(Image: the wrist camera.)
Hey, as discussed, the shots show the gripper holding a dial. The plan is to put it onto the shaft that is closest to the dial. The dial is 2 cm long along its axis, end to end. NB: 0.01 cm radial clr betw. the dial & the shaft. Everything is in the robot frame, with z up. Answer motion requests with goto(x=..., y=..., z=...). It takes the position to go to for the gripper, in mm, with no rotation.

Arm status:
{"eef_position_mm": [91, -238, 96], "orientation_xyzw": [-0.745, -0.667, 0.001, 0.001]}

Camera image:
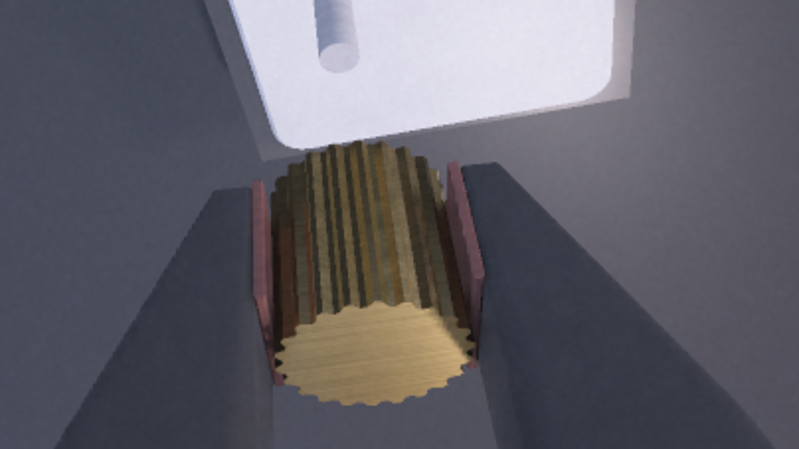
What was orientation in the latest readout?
[-0.745, -0.667, 0.001, 0.001]
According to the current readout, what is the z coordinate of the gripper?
96 mm
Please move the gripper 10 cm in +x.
goto(x=191, y=-238, z=96)
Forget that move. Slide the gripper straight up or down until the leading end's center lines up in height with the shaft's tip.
goto(x=91, y=-238, z=72)
